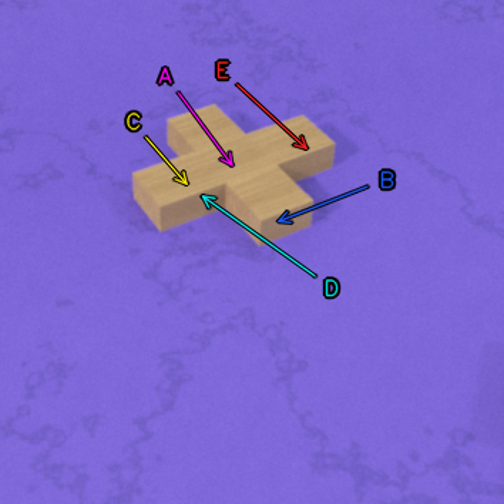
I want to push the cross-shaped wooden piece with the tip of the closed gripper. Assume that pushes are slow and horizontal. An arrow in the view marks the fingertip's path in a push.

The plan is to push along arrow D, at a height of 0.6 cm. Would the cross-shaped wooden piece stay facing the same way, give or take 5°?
No
